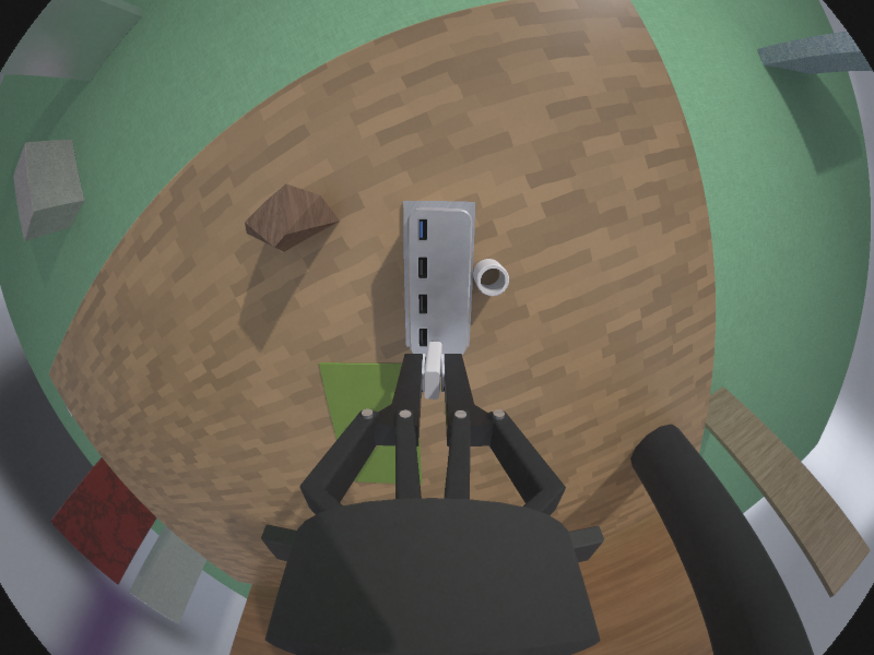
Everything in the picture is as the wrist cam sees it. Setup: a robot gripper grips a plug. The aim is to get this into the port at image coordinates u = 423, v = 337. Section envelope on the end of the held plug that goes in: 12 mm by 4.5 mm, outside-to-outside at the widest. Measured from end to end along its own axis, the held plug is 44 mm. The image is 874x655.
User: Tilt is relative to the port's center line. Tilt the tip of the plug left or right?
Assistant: Left

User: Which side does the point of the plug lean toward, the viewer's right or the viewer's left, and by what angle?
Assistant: The viewer's right, 2.8°

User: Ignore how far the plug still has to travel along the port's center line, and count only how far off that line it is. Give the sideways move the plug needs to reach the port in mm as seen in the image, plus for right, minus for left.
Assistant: -8.1 mm

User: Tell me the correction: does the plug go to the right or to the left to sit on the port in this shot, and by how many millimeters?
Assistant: To the left, 8.1 millimeters
